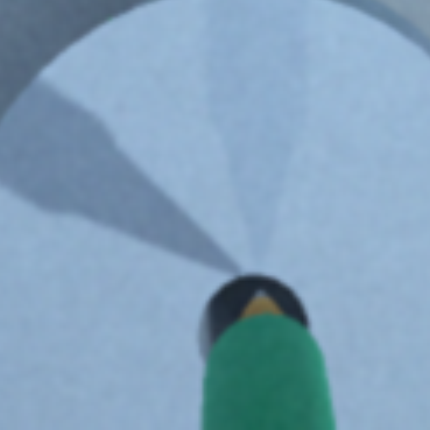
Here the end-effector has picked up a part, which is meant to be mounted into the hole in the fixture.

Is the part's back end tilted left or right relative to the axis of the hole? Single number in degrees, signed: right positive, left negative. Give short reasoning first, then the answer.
Leading end at (260, 296)
30 mm back along its center line: (264, 372)
If it were straight, that would be at (243, 368)
The difference has a component of 21.8 px right
At about 7.53 px/mm, that's 21.8 / 7.53 = 2.9 mm
Its back end leans asin(2.9 / 30) = 6° that way, so its leading end points left
So: 6
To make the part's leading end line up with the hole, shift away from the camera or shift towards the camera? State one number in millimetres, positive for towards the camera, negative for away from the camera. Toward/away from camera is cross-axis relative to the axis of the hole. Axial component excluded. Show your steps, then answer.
Leading end at (260, 296), hole at (254, 335)
Gap along the axis ≈ 4.4 mm
Pushed straight in, it lands at (262, 287)
Its miss has a component of 48.5 px towards the camera
Scale that way ≈ 6.9 px/mm
Offset = 48.5 / 6.9 = 7.0 mm
So: -7.0
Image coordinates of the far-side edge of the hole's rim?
(239, 395)
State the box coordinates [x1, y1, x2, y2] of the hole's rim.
[197, 274, 310, 397]
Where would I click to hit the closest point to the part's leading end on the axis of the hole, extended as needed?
(251, 345)
